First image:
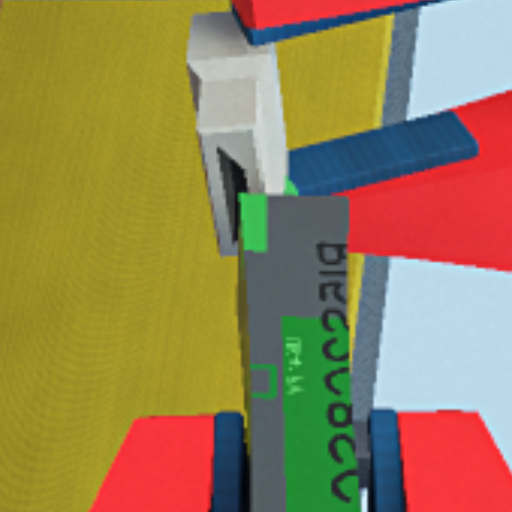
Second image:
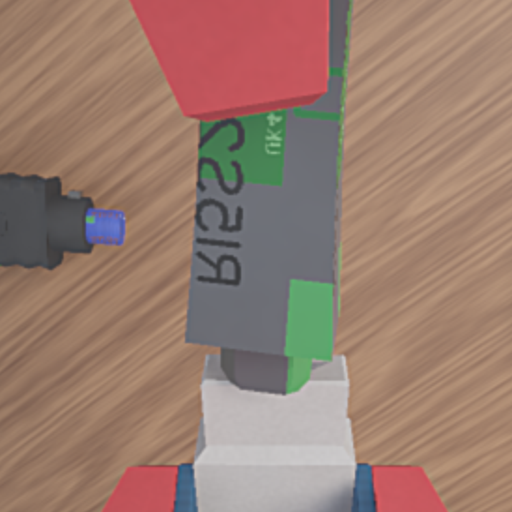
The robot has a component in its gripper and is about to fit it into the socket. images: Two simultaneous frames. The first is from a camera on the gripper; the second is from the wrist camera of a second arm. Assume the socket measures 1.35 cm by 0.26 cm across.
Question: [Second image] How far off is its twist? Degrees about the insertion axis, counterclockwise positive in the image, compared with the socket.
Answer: -8
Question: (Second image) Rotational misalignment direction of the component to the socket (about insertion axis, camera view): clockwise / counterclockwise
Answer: clockwise
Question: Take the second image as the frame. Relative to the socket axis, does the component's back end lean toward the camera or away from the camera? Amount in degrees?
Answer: toward, 1 deg
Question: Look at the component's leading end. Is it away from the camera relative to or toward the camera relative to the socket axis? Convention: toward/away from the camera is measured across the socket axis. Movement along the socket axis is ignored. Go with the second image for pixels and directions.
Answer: toward
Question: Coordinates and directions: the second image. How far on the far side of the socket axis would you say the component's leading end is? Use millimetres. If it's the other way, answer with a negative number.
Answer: -5.4
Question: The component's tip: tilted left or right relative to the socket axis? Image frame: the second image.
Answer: left
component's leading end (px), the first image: (288, 206)
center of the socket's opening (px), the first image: (236, 196)
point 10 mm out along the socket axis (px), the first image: (234, 257)
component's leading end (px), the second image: (263, 389)
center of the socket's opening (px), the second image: (275, 367)
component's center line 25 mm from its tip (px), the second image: (273, 165)
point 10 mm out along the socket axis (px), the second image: (275, 292)
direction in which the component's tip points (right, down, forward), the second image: [-0.05, 0.80, 0.60]
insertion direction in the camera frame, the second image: [0.00, 0.81, 0.59]
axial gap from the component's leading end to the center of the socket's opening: 0.7 mm
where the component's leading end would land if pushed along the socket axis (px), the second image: (263, 394)
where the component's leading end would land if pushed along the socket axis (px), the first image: (288, 201)
